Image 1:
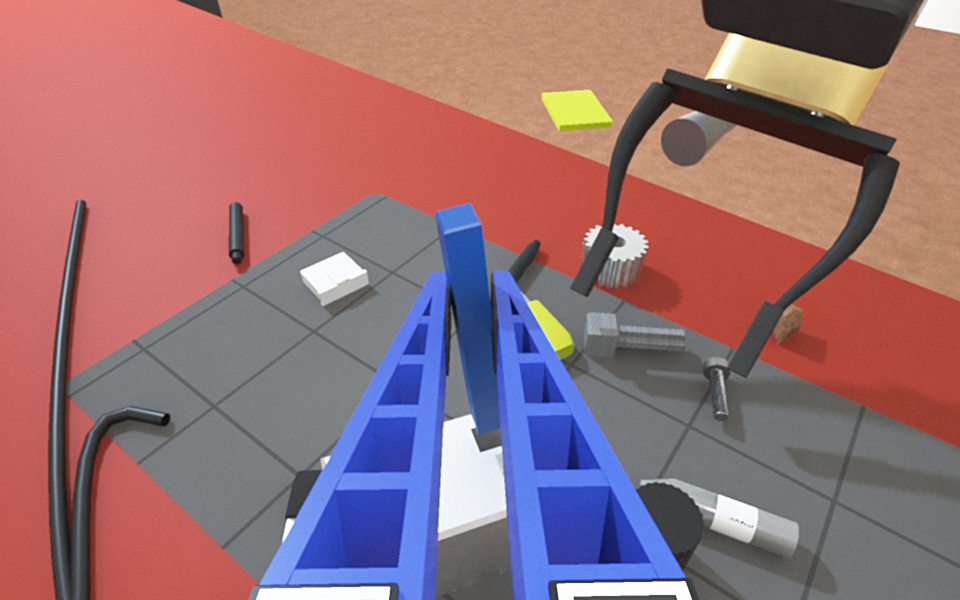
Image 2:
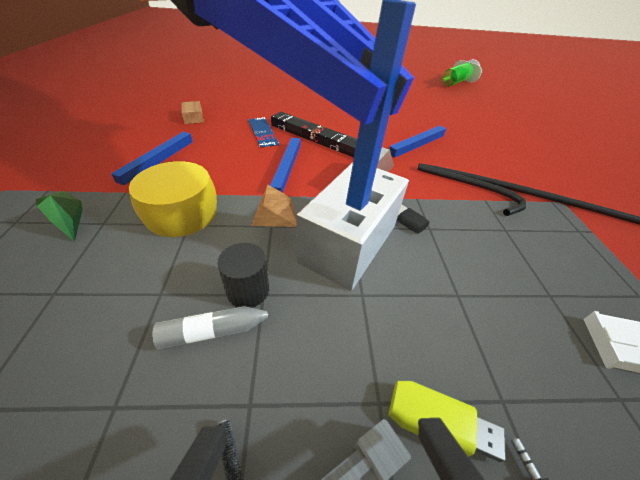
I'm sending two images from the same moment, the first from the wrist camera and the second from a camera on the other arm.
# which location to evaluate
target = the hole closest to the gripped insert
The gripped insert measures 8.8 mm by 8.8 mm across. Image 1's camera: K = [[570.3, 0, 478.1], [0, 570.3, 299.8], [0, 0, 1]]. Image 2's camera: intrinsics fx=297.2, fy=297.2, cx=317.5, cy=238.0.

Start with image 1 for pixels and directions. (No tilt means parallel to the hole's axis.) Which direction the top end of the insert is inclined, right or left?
It is inclined to the left.
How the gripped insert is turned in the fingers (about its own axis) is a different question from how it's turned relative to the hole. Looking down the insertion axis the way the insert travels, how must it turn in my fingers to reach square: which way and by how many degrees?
Clockwise, 15.7 degrees
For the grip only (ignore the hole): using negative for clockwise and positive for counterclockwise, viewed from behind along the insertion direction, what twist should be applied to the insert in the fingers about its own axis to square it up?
-15.7°
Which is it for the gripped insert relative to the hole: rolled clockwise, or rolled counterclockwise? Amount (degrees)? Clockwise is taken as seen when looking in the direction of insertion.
clockwise, 3.0°
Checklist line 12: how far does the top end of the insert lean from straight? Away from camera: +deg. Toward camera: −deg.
-2.4°
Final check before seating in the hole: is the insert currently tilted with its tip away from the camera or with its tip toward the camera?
It is tilted with its tip 2.4° away from the camera.
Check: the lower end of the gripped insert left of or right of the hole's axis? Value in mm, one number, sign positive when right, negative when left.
-0.5
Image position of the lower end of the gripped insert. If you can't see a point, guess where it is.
(487, 421)
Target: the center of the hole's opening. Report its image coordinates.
(488, 436)
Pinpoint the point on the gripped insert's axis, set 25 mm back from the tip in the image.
(480, 374)
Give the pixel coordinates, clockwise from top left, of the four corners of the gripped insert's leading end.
(473, 415), (495, 408), (502, 427), (479, 434)
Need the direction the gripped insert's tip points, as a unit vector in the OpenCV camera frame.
[0.09, 0.71, 0.70]
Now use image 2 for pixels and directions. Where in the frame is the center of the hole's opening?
(353, 218)
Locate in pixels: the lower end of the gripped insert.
(356, 204)
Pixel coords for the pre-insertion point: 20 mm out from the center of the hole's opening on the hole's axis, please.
(359, 187)
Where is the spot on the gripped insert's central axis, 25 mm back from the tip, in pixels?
(366, 160)
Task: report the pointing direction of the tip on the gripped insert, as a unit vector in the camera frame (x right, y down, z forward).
[-0.09, 0.76, 0.65]
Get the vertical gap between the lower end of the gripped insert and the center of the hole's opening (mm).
8.8 mm
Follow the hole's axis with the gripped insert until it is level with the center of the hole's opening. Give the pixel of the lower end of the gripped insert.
(354, 217)
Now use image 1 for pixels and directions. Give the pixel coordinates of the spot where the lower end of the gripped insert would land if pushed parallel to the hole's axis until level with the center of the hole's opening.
(487, 436)
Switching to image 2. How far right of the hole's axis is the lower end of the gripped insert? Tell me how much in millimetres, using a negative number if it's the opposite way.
0.2
